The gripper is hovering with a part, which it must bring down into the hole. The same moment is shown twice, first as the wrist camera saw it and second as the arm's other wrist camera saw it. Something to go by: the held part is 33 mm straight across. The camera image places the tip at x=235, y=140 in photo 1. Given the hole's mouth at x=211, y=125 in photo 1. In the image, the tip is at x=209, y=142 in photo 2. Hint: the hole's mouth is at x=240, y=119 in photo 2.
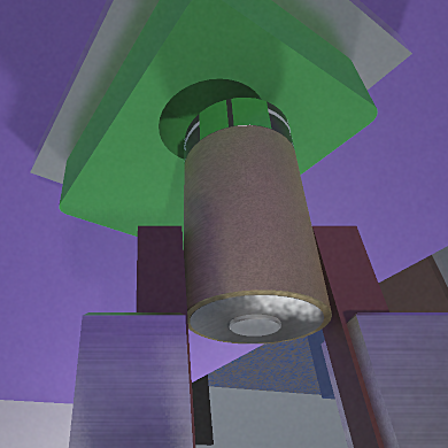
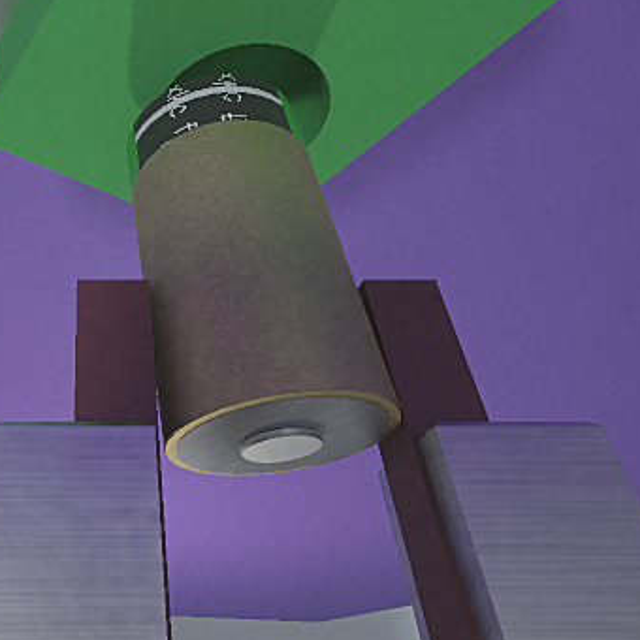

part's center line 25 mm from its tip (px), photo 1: x=241, y=200
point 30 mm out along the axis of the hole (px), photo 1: x=221, y=195
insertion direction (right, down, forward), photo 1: [0.00, -0.82, 0.57]
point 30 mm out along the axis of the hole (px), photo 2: x=263, y=233
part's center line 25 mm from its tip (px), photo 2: x=232, y=242
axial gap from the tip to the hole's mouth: 7.0 mm
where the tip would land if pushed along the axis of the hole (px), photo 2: x=205, y=119
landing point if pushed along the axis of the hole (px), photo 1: x=233, y=125

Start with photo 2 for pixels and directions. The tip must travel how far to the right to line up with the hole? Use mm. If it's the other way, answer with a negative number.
6.9

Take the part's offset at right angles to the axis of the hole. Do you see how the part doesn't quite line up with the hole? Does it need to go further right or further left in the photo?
It needs to go further right.

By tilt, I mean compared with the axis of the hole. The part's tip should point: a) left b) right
b

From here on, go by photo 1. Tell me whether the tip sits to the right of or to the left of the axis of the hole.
right

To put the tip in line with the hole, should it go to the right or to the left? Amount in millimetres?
6.9 mm left

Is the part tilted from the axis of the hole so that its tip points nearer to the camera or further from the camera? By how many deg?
1° further
